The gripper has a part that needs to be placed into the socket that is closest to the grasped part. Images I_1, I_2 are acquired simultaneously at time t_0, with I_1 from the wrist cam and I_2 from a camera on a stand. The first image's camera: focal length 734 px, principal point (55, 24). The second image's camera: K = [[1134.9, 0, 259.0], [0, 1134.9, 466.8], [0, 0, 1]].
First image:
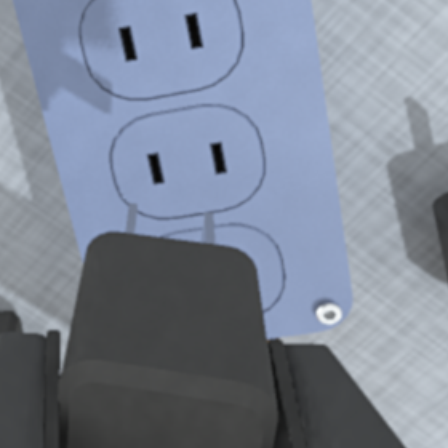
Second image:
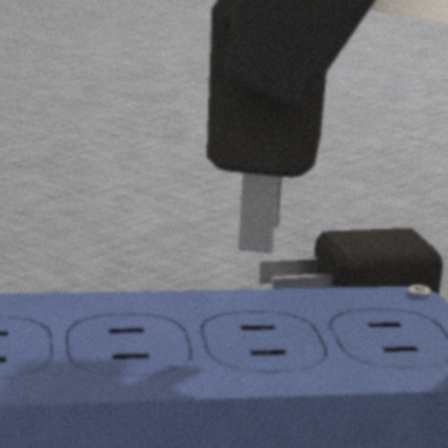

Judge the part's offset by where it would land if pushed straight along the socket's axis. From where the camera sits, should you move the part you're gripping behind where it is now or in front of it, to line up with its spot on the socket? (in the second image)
Behind
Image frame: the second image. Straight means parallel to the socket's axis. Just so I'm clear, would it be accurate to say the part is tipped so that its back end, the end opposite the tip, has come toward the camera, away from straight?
Yes
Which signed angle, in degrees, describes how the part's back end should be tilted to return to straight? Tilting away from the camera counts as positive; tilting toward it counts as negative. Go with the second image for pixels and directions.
+4.6°
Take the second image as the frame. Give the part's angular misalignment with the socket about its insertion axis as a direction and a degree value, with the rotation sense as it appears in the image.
clockwise 15.7 deg
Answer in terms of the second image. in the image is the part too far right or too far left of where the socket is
too far left
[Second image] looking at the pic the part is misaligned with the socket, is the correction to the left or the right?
to the right
